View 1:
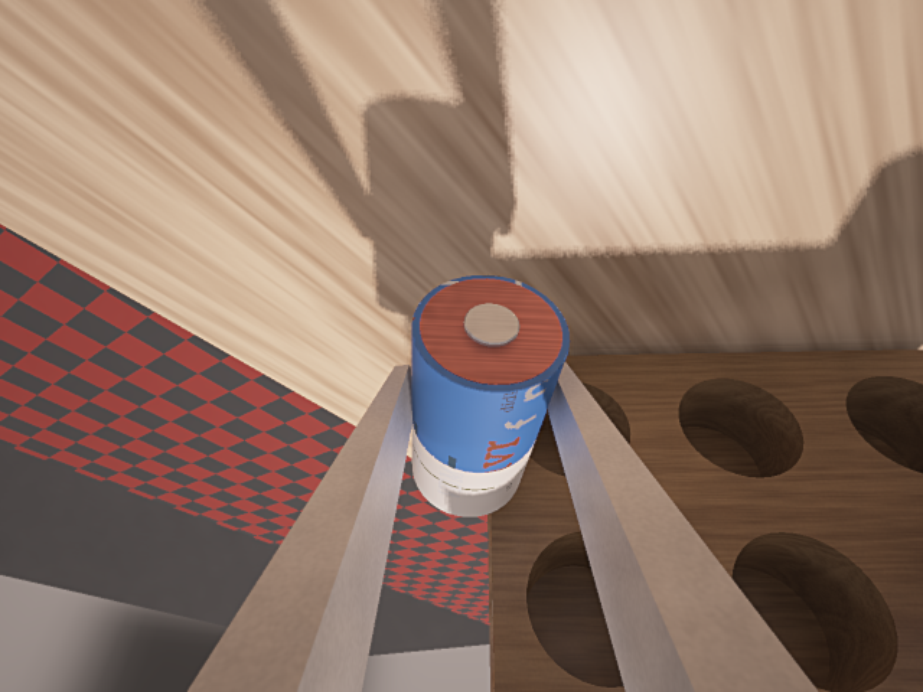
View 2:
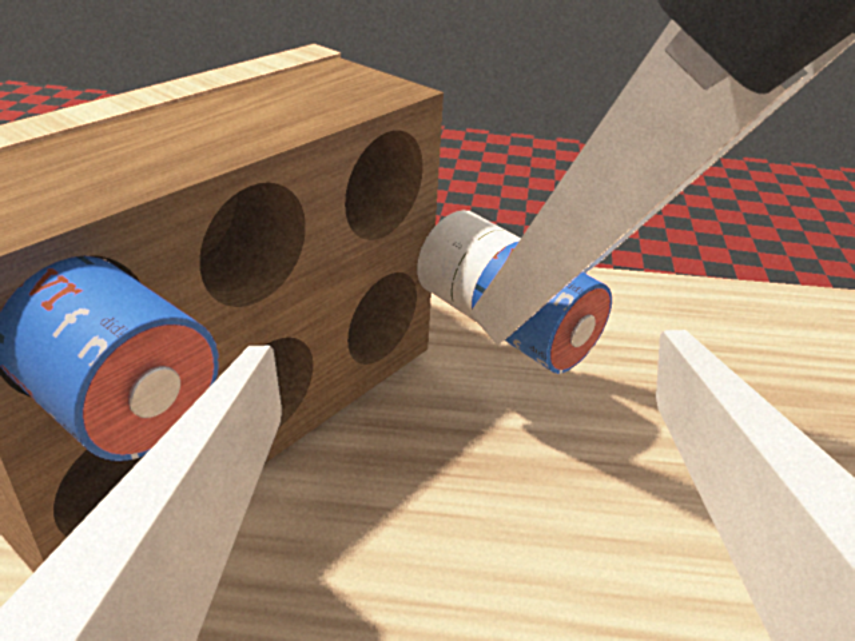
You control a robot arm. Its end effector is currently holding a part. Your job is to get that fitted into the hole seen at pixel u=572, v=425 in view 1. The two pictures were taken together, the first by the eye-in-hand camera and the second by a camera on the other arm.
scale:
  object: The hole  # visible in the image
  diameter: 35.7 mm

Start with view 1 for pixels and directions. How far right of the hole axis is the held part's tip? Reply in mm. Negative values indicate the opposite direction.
-31.2

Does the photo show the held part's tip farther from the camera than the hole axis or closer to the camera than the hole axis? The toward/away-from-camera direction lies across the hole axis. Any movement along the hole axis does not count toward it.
Closer

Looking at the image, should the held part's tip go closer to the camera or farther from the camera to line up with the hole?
Farther

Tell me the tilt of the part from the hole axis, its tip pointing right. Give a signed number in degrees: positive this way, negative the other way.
-7

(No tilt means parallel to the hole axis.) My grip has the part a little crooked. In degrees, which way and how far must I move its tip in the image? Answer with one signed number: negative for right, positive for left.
-7°
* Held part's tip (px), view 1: [466, 463]
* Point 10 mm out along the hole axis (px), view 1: [576, 408]
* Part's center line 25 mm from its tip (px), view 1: [474, 419]
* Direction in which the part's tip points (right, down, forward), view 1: [-0.06, 0.65, 0.76]
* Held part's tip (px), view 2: [449, 251]
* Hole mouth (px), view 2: [383, 319]
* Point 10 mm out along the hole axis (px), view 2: [404, 330]
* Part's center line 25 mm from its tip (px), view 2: [499, 281]
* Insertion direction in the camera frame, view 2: [-0.76, -0.41, 0.50]
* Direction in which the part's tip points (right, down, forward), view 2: [-0.67, -0.46, 0.58]
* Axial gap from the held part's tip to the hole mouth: 2.0 mm
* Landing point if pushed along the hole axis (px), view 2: [445, 249]
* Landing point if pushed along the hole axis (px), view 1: [467, 466]
